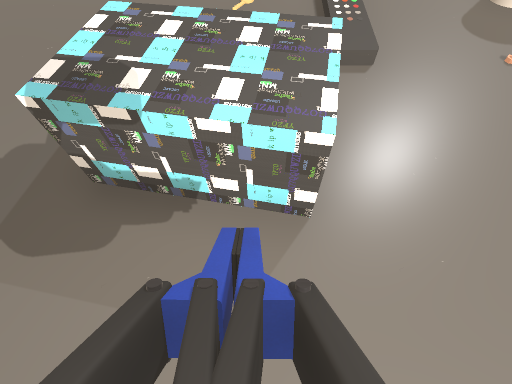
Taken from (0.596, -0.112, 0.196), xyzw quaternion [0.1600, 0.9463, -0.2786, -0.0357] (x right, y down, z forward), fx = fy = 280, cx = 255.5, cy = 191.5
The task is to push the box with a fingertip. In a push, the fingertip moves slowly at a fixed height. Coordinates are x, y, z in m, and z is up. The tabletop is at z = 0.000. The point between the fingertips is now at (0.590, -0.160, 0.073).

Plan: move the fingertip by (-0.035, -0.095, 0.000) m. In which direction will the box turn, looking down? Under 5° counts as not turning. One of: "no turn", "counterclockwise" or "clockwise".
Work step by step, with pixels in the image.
The push goes from (240, 248) to (249, 101).
In the image, it goes mostly up.
The center of mass is at (207, 106). Projected to the push's height, it's at (201, 75).
The push's line passes right of the center of mass.
Pushing up, right of the center of mass, turns it counterclockwise.
Answer: counterclockwise

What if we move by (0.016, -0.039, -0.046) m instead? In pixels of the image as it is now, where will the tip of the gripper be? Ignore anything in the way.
(205, 228)

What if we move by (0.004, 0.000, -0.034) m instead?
(238, 273)

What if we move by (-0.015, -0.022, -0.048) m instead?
(257, 238)

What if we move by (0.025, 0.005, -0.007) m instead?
(191, 280)
